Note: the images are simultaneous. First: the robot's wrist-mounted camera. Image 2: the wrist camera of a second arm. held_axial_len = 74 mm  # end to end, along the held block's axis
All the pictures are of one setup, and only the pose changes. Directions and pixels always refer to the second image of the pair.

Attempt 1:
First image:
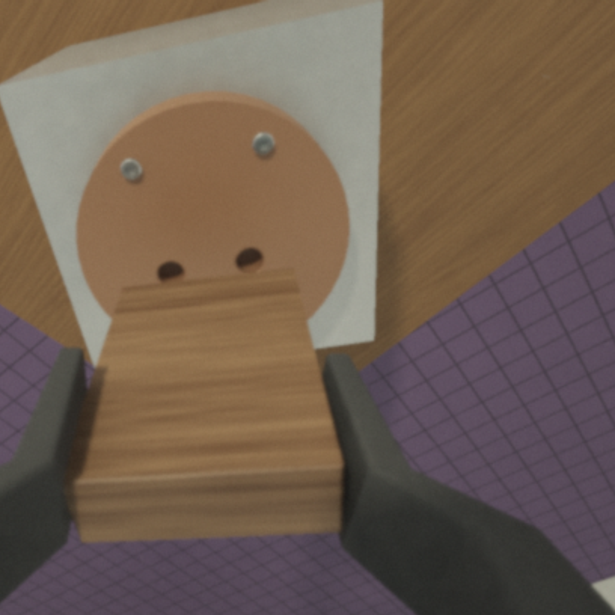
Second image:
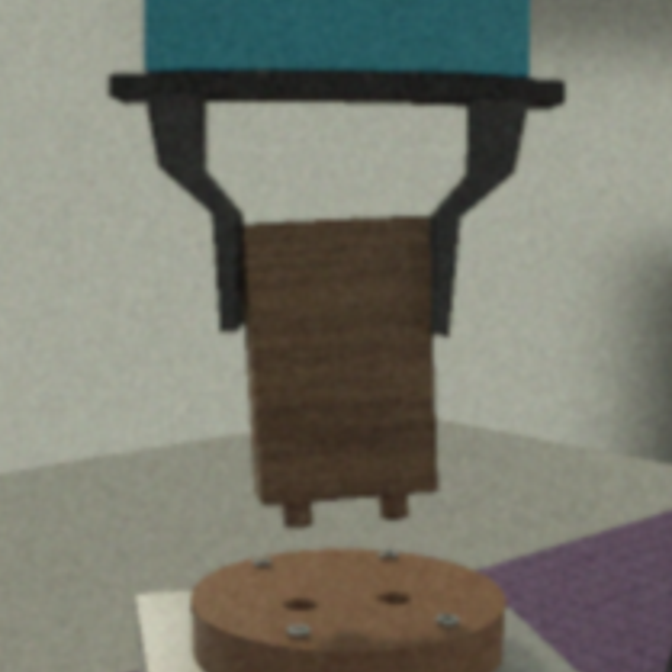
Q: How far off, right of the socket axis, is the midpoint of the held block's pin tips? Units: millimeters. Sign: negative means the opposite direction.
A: -0.6
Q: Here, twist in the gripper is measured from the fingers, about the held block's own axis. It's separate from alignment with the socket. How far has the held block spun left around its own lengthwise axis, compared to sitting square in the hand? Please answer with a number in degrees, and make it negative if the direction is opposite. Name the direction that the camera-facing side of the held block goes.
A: -11
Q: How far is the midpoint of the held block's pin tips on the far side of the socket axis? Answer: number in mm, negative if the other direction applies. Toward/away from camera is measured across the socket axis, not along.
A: 3.0
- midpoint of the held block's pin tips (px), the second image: [346, 521]
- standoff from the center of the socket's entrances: 19.8 mm

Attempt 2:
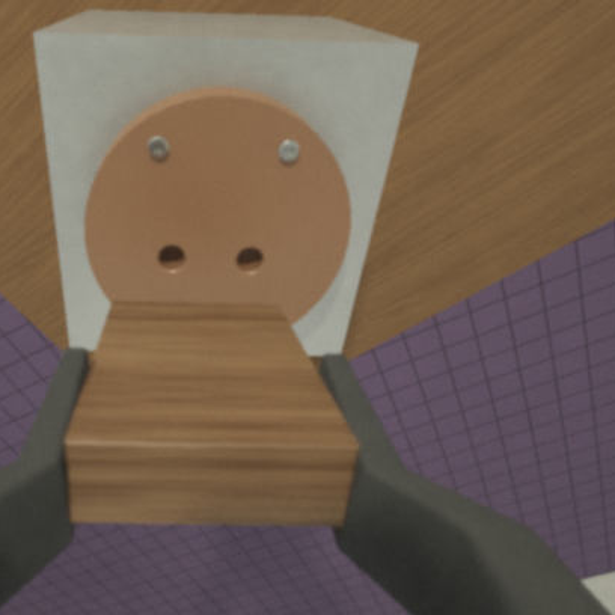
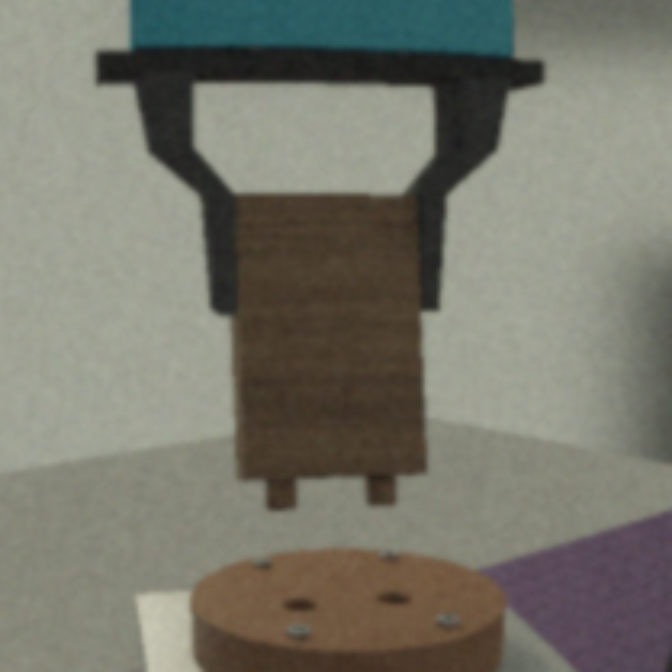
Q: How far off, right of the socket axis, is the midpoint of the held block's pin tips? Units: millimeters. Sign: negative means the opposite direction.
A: -4.1
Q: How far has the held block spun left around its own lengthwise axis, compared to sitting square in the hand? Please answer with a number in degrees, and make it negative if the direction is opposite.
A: 0
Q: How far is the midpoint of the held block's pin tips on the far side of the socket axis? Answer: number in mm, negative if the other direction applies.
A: -7.2
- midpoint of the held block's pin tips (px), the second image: [332, 507]
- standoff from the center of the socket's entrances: 25.9 mm

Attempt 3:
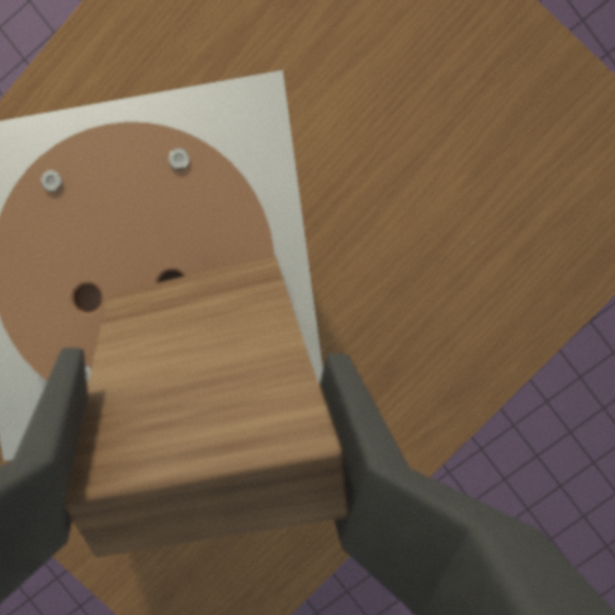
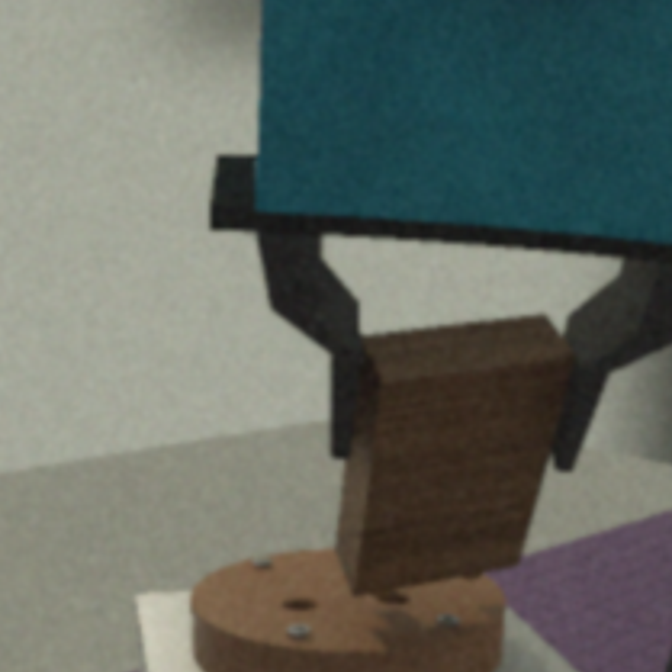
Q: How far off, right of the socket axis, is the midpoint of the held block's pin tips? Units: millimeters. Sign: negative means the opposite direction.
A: 18.7
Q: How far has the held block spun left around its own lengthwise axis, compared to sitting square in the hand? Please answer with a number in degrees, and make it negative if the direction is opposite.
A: -17
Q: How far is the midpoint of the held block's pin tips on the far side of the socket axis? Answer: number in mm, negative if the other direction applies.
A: 3.0
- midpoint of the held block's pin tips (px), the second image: [423, 578]
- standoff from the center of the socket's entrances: 5.3 mm

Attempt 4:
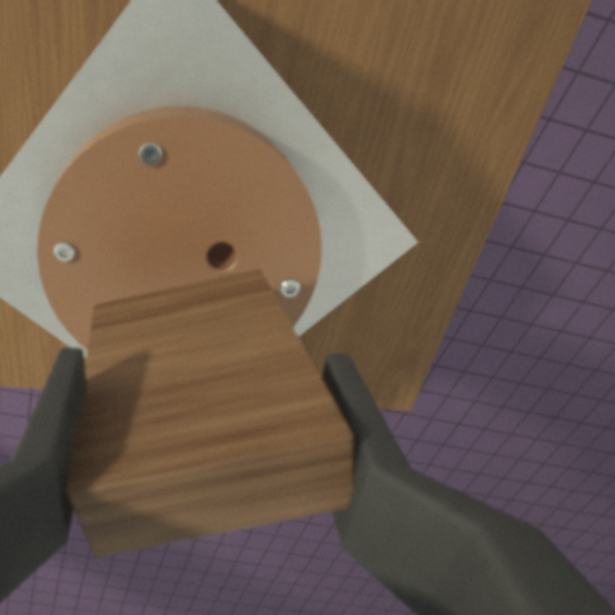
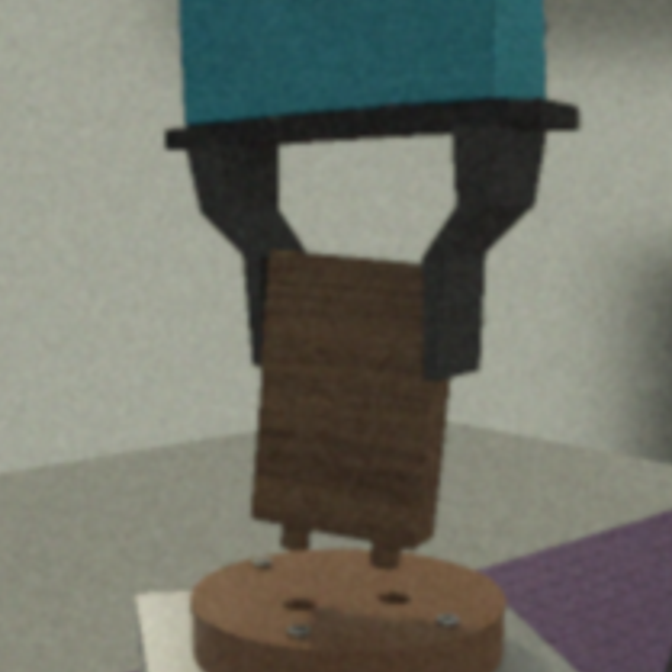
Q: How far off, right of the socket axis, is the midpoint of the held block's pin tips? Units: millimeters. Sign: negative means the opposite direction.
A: -2.4
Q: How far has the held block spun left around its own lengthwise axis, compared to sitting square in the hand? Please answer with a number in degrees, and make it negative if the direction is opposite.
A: -13
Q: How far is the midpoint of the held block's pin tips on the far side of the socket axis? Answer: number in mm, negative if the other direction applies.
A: 2.6
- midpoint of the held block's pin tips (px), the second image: [338, 557]
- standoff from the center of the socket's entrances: 10.7 mm

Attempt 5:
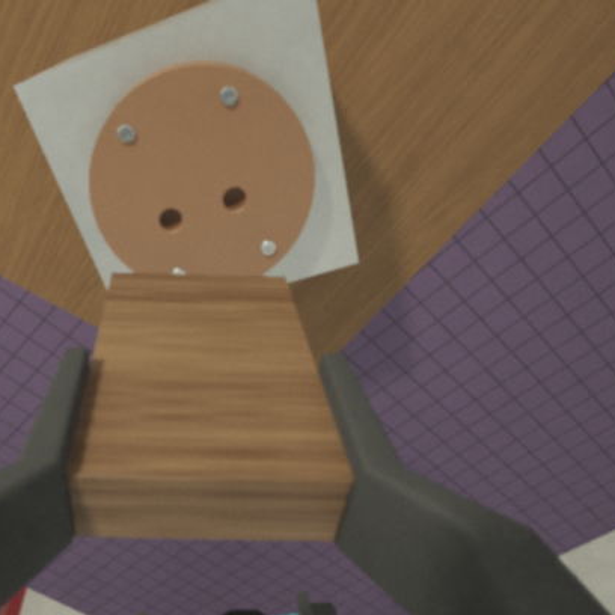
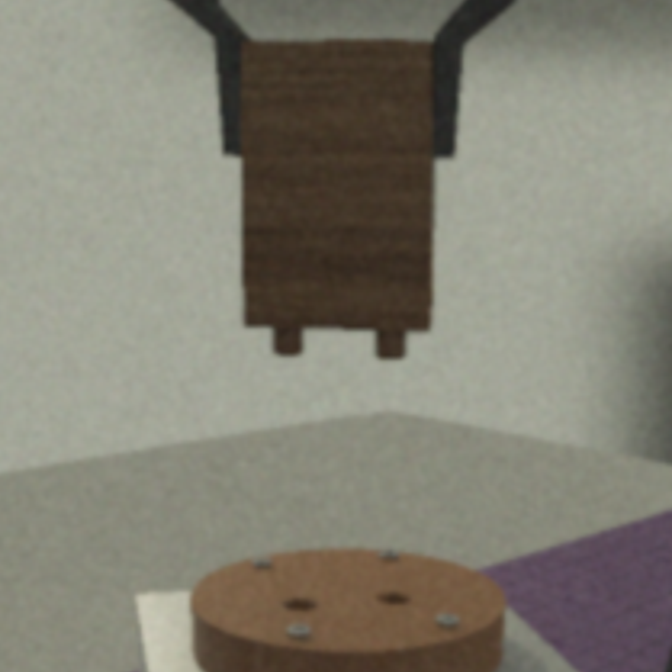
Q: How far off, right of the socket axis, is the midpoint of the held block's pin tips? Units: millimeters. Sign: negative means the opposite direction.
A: -2.5
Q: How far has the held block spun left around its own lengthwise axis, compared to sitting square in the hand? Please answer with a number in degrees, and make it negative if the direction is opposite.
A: 0
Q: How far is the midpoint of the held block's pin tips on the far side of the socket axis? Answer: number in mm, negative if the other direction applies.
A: -0.3
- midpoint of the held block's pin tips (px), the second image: [338, 356]
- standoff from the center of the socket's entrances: 61.1 mm
